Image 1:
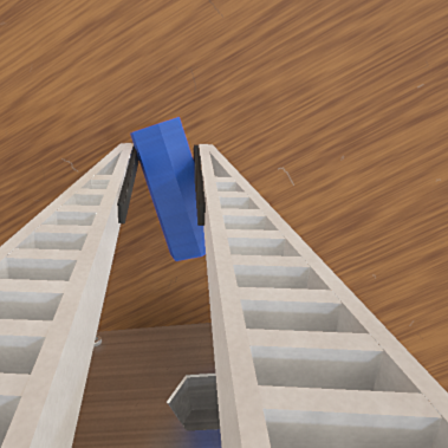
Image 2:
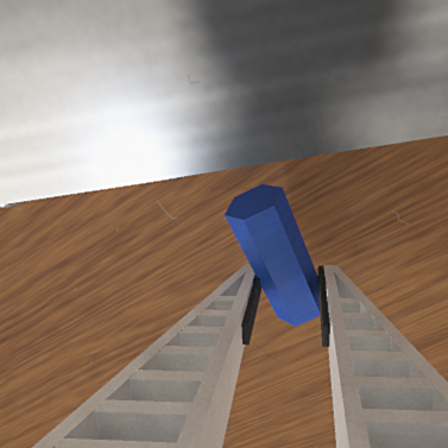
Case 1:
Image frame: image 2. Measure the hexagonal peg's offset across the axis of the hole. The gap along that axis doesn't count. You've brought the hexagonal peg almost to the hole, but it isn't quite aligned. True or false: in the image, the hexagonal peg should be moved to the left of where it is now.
True
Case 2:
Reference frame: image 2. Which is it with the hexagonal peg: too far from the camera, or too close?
Too far from the camera, 30 mm.
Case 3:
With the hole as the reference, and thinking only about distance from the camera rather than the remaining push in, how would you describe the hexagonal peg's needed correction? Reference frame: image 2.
Closer to the camera
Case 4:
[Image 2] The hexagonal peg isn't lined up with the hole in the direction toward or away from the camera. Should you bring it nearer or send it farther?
Nearer
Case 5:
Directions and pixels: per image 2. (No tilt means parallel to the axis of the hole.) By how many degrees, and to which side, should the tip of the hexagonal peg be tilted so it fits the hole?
12° to the right
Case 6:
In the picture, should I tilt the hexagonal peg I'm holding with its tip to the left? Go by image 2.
No
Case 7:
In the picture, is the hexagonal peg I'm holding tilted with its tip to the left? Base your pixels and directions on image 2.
Yes
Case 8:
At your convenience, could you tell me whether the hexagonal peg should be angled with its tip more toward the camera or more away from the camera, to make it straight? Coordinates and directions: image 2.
Away
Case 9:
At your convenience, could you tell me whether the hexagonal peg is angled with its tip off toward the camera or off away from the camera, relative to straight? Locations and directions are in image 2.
Toward
